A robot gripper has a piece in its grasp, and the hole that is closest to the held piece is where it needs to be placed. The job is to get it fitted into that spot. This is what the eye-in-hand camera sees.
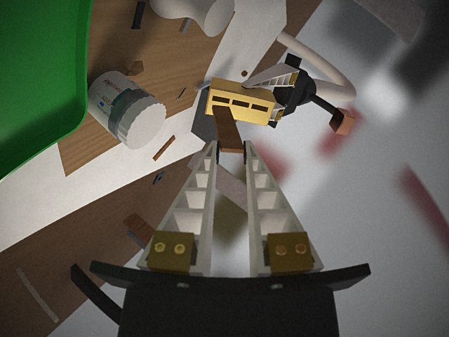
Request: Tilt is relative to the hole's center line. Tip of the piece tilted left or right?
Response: Left
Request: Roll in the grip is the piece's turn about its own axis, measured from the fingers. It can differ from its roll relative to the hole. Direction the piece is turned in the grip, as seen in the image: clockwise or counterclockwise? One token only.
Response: clockwise
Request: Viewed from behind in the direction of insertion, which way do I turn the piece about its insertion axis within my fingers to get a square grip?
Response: Anticlockwise
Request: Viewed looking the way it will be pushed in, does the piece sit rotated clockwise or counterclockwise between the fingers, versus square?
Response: clockwise
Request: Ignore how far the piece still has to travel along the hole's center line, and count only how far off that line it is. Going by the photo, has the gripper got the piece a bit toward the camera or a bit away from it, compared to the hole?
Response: A bit toward the camera, 3.0 mm.
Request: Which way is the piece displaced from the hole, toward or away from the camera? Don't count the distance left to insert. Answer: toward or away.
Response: toward
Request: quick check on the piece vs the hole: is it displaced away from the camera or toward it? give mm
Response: toward the camera, 3.0 mm
